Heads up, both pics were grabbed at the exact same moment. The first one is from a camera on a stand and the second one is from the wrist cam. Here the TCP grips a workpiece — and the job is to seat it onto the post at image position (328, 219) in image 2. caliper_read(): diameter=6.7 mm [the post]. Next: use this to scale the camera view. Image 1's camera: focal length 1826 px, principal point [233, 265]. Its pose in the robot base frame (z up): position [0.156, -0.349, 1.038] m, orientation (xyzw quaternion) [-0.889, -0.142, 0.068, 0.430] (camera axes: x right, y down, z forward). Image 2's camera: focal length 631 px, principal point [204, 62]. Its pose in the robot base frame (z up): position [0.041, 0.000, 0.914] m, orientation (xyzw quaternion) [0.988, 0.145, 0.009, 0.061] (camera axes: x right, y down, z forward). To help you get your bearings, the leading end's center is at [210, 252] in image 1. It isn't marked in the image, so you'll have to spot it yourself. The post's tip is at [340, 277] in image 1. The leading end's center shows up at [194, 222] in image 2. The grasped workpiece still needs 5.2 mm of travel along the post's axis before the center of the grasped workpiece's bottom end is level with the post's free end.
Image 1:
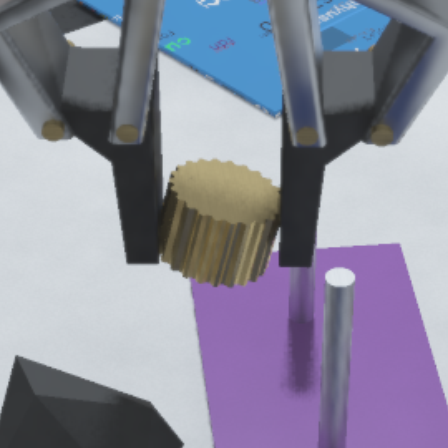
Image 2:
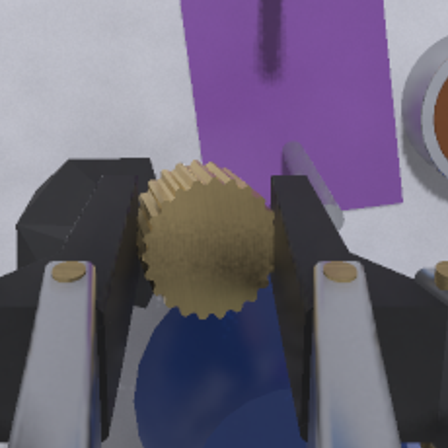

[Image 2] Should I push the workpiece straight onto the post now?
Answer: Not yet. Swing the workpiece's back end 13.7 degrees left, pivoting on its leading end. Move the workpiece 2.77 cm right and 0.83 cm to the far side. Then push it straight on.
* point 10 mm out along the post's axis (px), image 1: [341, 241]
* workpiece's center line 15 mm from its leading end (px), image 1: [225, 196]
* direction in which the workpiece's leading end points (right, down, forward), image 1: [-0.23, 0.81, 0.55]
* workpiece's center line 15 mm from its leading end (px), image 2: [211, 246]
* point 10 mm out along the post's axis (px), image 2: [338, 238]
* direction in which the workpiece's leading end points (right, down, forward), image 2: [-0.22, -0.04, 0.97]
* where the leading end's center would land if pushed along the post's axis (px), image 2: [194, 213]
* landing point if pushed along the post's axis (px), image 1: [210, 271]
